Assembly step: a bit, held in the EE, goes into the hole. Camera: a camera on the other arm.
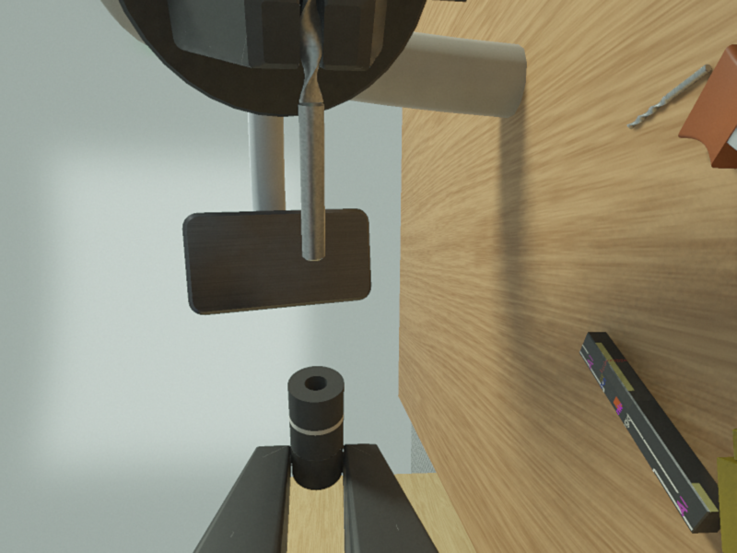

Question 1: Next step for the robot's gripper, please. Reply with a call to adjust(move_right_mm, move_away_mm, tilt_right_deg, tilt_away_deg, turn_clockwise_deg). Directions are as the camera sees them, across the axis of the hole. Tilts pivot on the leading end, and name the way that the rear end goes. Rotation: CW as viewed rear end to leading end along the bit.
adjust(0.0, 0.0, 0, 0, 0)
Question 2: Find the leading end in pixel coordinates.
(313, 257)
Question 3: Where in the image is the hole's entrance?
(316, 383)
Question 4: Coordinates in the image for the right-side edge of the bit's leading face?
(325, 257)
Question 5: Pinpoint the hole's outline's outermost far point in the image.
(315, 375)
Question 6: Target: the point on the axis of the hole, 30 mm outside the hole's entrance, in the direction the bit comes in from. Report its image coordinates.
(313, 243)
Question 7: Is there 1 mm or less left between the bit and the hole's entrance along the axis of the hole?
No
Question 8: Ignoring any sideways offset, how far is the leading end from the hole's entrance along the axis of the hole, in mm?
27 mm
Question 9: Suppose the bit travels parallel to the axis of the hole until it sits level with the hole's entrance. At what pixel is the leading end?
(316, 383)
